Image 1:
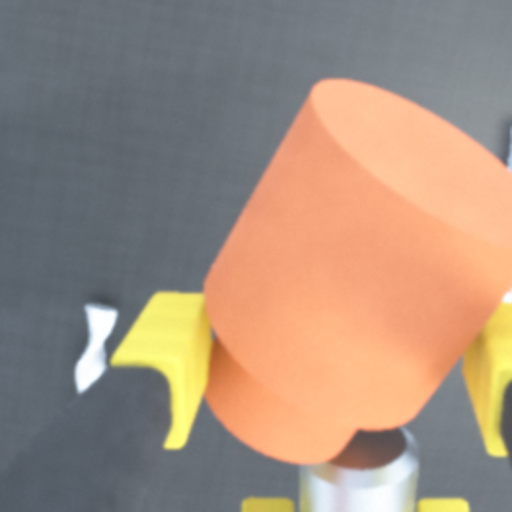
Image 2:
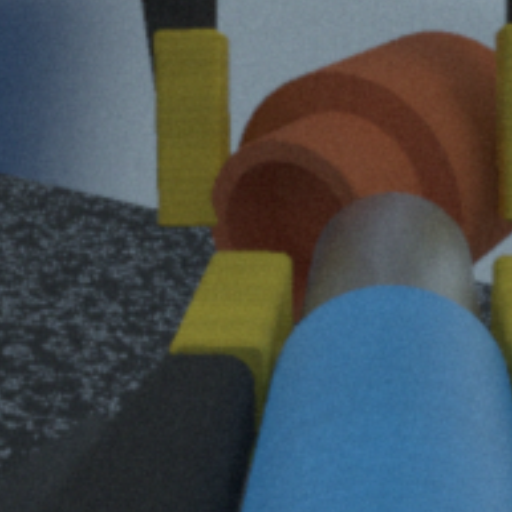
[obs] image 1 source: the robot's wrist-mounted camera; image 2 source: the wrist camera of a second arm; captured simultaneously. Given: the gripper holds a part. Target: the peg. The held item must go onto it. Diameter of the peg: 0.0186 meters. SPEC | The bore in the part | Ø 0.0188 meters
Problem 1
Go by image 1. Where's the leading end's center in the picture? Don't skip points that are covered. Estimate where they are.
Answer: [274, 400]

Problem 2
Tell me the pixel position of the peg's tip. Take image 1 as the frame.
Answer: [360, 440]

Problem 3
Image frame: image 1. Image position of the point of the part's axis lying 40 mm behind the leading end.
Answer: [416, 186]

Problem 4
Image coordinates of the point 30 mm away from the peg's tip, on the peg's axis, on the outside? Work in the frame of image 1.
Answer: [367, 266]

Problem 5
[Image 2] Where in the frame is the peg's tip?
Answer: [392, 264]

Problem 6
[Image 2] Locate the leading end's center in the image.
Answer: [287, 233]

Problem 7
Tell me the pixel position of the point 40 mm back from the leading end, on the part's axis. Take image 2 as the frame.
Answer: [429, 150]

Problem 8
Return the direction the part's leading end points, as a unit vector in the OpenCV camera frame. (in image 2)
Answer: [-0.47, 0.29, -0.83]

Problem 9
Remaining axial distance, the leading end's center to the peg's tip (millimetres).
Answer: 8.1 mm

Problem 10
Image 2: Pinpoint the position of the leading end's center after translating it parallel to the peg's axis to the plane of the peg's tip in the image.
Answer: [281, 253]

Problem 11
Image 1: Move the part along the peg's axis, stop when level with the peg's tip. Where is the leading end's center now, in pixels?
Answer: [275, 444]

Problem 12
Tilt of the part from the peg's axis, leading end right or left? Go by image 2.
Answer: left

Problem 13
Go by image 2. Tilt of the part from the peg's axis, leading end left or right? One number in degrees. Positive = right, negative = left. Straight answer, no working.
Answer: -27

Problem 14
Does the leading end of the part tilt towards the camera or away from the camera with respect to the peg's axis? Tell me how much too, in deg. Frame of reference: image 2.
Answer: away, 8°

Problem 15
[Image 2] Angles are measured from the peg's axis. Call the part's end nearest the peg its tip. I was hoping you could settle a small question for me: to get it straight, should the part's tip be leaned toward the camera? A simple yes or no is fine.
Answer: Yes

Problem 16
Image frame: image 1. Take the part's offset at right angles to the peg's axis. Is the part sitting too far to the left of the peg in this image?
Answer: Yes

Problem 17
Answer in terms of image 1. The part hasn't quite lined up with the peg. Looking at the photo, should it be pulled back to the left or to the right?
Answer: It should be pulled back to the right.
